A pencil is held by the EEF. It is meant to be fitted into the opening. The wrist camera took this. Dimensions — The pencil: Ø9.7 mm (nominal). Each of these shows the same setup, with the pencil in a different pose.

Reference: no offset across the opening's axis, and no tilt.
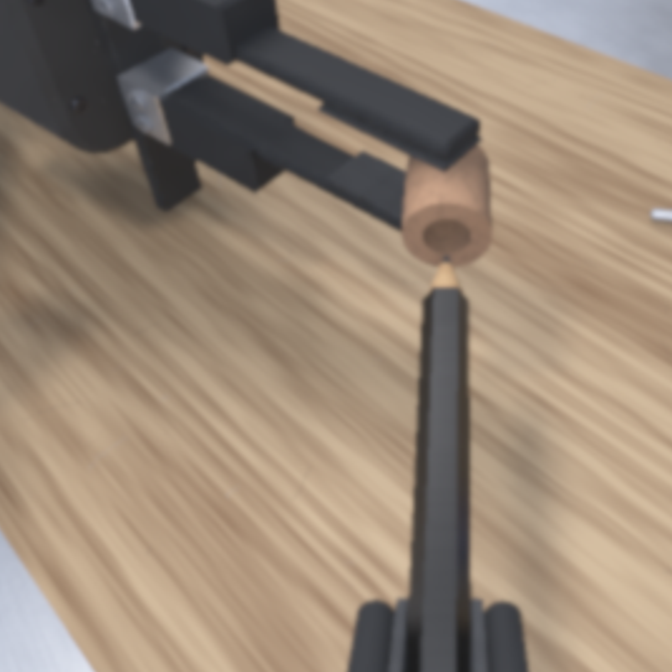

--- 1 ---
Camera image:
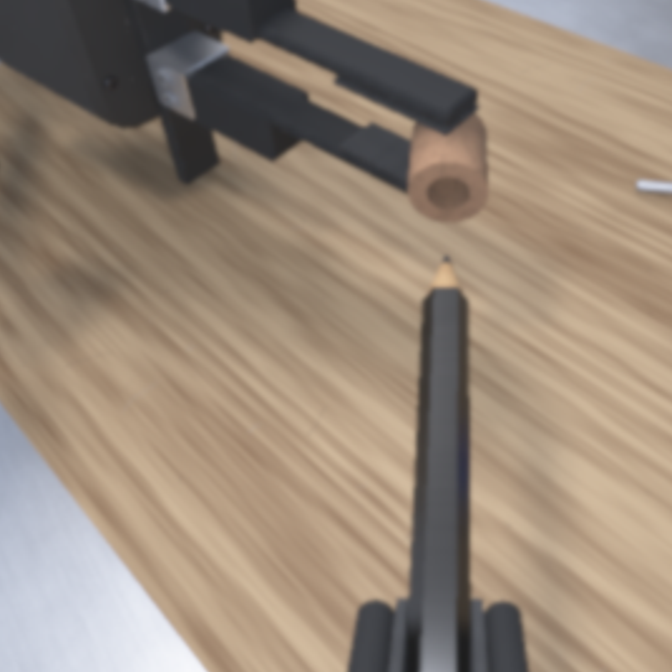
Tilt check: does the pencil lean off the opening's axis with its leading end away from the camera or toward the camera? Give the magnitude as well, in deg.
0°
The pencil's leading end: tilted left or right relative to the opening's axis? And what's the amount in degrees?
0°
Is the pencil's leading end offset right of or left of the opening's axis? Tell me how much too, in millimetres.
Left, 0.1 mm
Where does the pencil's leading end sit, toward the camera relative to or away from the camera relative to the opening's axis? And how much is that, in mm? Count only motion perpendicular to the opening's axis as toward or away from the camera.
Toward, 7.8 mm
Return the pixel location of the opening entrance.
(448, 193)
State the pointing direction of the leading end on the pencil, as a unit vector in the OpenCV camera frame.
[0.00, -0.74, 0.67]
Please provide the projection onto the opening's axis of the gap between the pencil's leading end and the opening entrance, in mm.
29.6 mm

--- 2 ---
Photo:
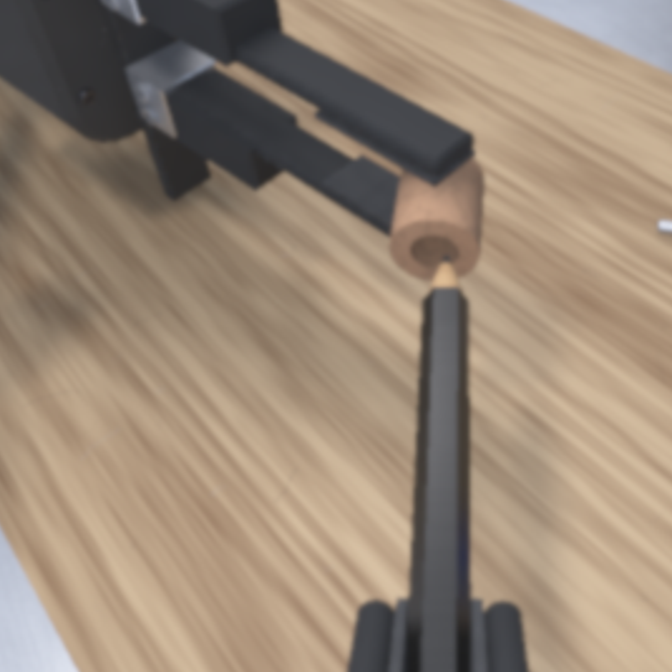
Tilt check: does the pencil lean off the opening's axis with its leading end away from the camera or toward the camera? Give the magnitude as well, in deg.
Away, 2°
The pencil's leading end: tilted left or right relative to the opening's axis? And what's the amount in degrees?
Left, 3°
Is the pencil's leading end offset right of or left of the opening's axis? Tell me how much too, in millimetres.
Right, 2.7 mm
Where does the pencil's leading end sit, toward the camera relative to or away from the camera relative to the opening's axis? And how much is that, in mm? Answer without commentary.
Toward, 1.6 mm
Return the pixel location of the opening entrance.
(434, 252)
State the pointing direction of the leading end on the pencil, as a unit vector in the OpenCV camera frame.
[0.00, -0.74, 0.67]
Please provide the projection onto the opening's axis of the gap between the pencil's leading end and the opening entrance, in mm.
2.4 mm

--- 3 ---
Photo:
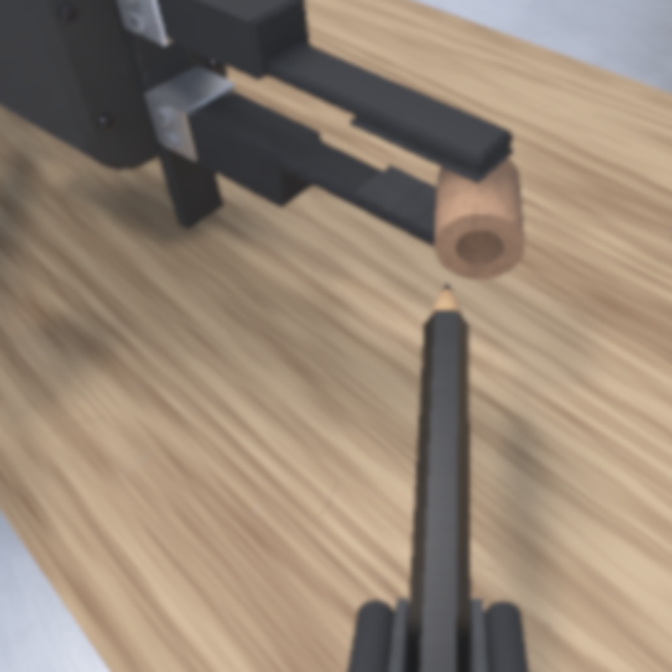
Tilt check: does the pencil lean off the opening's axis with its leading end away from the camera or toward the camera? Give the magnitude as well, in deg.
Away, 4°
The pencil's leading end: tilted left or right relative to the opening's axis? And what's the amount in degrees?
0°
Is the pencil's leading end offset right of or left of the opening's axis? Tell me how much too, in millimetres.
Left, 7.3 mm
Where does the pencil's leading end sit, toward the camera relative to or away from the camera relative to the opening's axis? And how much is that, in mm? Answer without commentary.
Away, 7.1 mm
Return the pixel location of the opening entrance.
(479, 247)
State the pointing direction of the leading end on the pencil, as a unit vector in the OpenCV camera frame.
[0.00, -0.66, 0.75]
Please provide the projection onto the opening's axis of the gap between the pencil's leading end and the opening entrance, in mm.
4.6 mm

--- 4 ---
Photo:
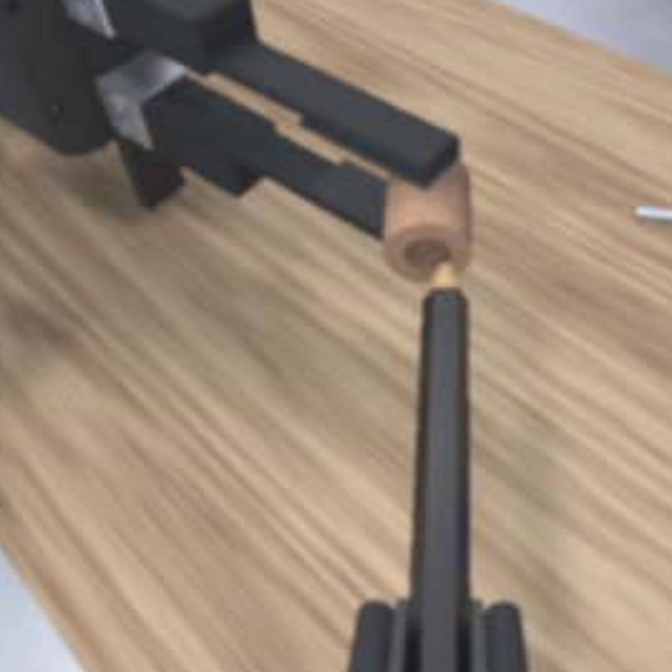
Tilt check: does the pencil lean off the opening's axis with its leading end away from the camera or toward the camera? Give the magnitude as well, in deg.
Away, 3°
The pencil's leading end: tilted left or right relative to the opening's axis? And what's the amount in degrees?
Right, 1°
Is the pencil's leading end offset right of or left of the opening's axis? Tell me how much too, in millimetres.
Right, 4.1 mm
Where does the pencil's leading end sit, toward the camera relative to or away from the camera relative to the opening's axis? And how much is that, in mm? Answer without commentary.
Toward, 3.8 mm
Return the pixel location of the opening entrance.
(427, 254)
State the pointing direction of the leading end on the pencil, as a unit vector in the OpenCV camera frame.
[0.00, -0.74, 0.67]
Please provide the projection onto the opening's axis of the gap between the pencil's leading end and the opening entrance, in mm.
3.8 mm

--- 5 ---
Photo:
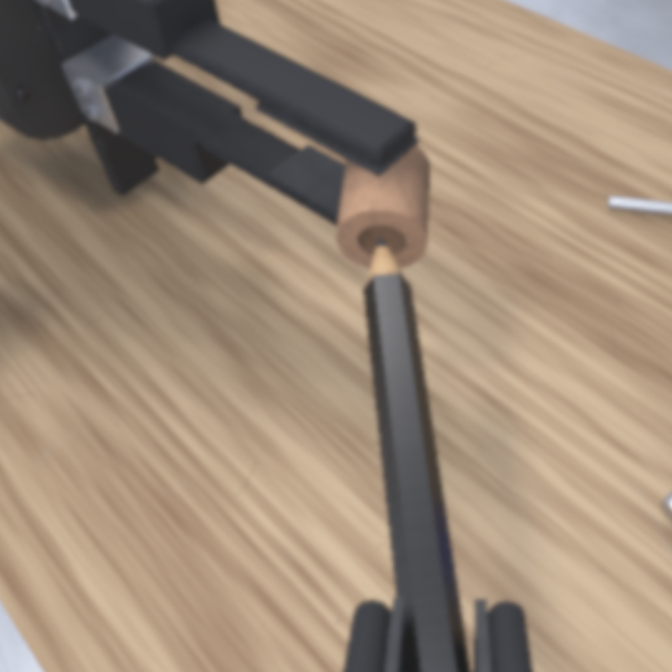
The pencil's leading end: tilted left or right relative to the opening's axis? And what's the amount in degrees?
Left, 9°
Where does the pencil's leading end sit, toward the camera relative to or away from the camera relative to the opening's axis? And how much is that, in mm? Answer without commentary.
Toward, 7.0 mm
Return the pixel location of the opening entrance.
(382, 241)
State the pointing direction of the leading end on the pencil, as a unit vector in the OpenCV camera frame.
[-0.16, -0.78, 0.60]
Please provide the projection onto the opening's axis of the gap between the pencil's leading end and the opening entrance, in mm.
5.6 mm

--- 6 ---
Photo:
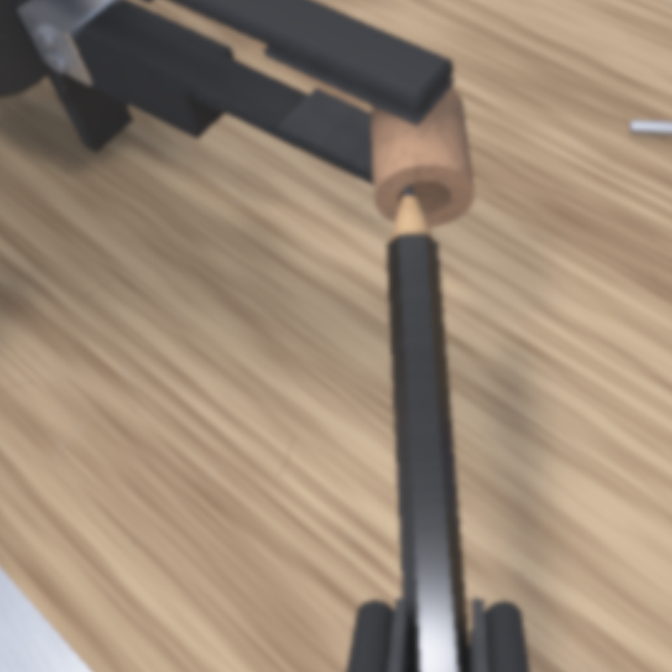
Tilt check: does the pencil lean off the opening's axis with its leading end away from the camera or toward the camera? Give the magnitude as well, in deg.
Toward, 7°
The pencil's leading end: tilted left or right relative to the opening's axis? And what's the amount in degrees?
Right, 1°
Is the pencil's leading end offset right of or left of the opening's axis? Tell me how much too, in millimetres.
Left, 3.0 mm
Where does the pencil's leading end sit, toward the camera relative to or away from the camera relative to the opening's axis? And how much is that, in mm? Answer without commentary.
Toward, 6.5 mm
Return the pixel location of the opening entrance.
(424, 198)
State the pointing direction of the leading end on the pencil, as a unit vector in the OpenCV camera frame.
[-0.08, -0.90, 0.42]
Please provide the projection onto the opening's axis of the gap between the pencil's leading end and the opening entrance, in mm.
1.9 mm

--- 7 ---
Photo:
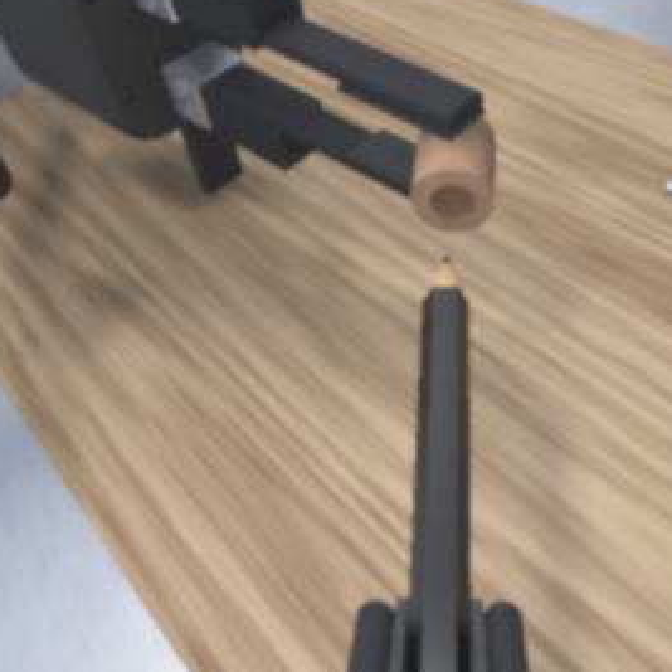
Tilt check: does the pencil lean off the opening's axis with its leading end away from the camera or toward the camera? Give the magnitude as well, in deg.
0°
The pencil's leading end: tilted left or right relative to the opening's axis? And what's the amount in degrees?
Left, 2°
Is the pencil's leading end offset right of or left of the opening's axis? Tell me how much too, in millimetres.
Left, 0.4 mm
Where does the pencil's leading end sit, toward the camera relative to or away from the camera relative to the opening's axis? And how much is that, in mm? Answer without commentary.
Toward, 3.9 mm
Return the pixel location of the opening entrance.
(452, 202)
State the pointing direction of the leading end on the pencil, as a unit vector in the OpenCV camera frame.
[0.00, -0.74, 0.67]
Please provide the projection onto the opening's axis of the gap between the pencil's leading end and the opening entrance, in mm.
21.9 mm
